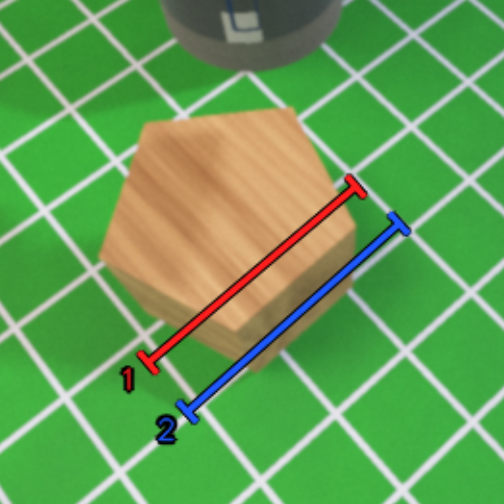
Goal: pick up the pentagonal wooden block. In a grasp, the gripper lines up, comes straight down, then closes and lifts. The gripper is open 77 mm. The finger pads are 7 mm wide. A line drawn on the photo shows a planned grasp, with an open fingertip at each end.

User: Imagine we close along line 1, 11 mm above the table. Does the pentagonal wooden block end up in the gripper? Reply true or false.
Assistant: true
